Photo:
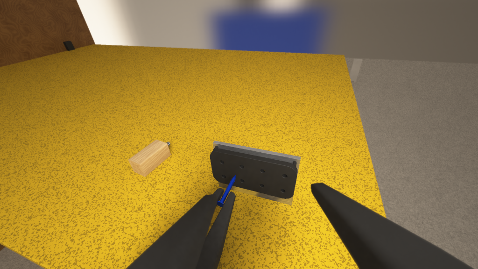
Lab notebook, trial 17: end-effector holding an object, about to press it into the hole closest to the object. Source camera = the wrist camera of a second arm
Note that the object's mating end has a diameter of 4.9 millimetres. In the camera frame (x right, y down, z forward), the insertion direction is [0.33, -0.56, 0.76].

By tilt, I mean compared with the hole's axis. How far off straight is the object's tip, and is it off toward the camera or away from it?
7°, toward the camera
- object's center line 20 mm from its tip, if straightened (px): (230, 186)
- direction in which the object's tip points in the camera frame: [0.39, -0.63, 0.67]
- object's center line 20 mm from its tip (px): (229, 187)
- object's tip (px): (236, 174)
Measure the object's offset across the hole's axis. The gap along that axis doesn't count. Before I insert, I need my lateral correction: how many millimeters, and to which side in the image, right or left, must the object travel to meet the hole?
2.1 mm, right
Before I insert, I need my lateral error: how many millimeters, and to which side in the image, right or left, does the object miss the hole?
2.1 mm, left
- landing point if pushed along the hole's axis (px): (241, 163)
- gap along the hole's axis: 21.8 mm
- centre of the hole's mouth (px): (241, 166)
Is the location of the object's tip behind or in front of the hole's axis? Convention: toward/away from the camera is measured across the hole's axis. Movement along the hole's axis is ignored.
in front
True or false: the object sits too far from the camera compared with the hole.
False
